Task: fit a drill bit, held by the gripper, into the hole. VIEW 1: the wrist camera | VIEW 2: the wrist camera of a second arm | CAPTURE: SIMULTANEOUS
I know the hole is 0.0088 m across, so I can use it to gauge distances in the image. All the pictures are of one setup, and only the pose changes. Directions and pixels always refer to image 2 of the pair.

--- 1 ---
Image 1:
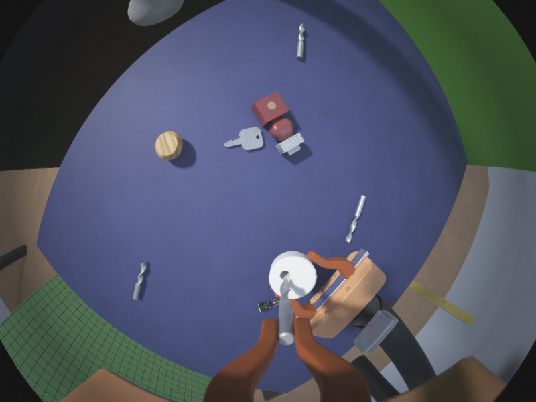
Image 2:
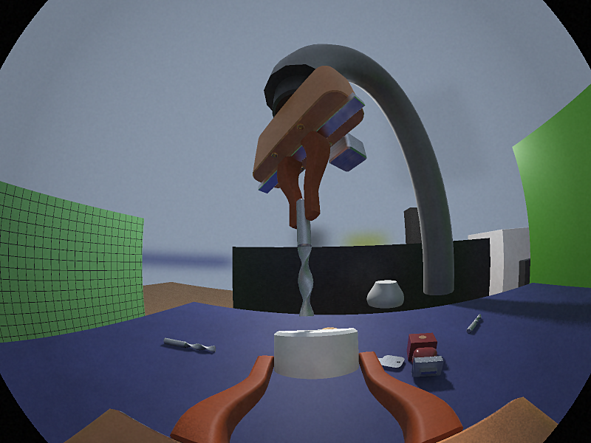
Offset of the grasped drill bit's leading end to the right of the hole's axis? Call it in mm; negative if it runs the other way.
-2.9
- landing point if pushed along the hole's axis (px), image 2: (307,331)

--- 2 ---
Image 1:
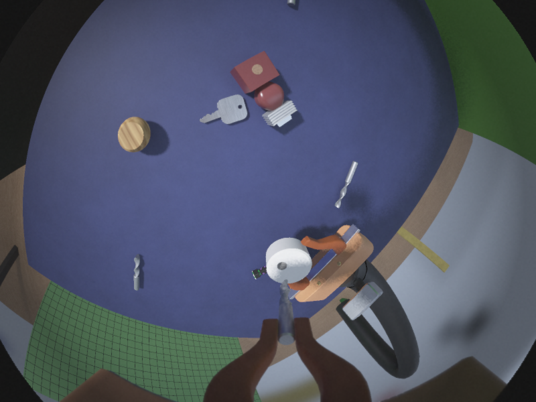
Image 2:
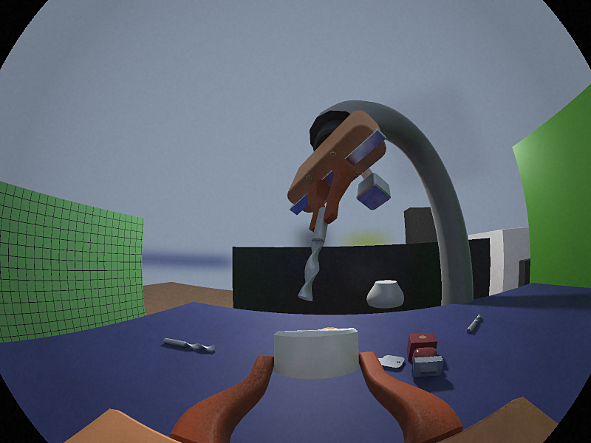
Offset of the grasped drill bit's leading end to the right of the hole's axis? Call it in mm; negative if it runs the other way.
-3.5
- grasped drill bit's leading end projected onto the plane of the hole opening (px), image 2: (305,331)

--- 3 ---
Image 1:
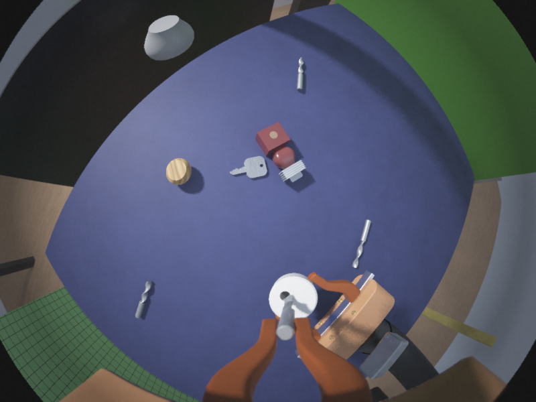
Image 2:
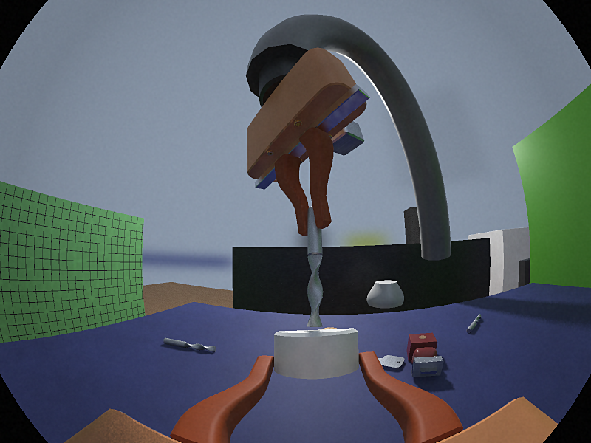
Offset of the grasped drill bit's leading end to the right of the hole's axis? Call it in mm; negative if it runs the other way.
1.1
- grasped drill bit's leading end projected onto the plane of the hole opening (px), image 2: (315,330)
